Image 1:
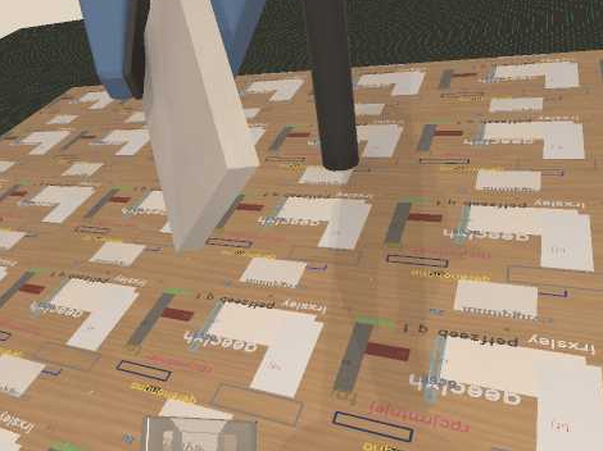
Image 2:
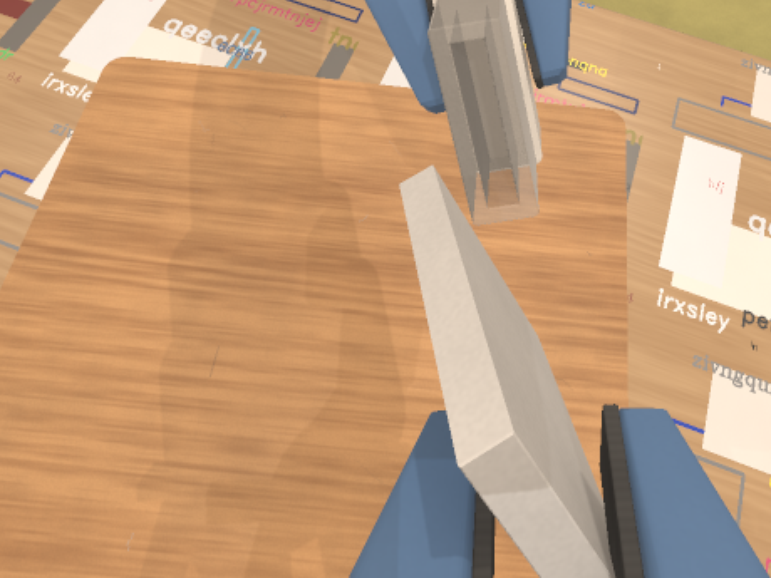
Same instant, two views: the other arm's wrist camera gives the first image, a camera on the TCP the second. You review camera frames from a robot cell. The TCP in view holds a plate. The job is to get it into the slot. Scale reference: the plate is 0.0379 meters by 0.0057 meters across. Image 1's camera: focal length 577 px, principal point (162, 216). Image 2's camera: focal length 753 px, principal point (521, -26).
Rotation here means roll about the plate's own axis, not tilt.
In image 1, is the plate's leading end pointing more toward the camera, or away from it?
toward
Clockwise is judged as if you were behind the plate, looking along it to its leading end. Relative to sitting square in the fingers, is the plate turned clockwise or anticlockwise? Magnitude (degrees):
26 degrees anticlockwise
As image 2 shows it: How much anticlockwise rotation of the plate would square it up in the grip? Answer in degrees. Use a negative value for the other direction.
-26
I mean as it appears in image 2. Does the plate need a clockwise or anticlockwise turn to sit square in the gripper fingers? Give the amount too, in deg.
26 degrees clockwise
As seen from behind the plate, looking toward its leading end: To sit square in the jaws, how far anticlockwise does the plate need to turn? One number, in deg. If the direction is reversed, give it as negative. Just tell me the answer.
-26
